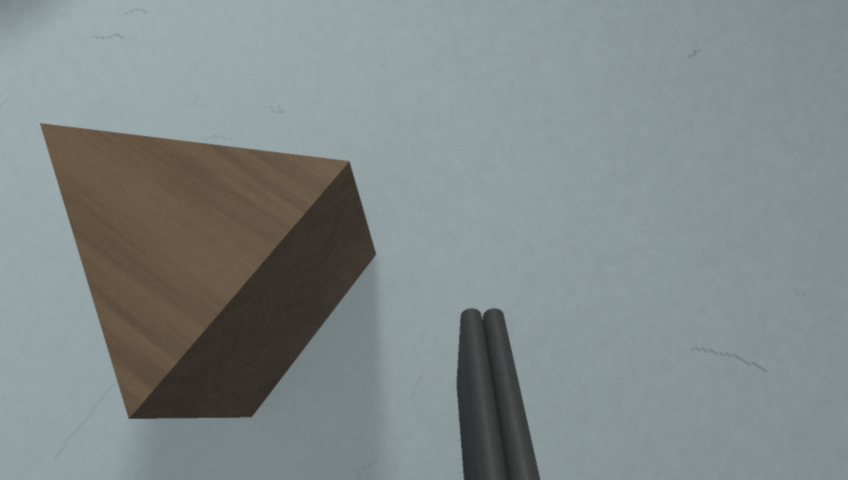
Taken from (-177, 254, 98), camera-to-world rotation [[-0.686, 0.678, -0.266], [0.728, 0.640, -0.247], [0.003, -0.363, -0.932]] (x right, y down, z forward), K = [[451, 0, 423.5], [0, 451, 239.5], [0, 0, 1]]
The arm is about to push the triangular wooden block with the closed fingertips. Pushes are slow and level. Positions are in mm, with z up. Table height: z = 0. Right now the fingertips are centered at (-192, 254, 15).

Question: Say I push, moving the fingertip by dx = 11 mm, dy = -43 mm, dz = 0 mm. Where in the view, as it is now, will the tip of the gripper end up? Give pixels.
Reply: (276, 237)

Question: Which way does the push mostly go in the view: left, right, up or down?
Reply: left

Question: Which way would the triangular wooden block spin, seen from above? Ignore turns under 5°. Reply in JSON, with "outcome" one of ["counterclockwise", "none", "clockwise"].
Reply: {"outcome": "counterclockwise"}

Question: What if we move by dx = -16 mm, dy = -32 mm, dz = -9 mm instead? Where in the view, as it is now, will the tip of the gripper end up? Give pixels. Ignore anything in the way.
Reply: (413, 202)

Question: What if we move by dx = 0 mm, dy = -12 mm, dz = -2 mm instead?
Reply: (428, 305)

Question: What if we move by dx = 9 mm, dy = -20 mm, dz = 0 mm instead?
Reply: (361, 309)
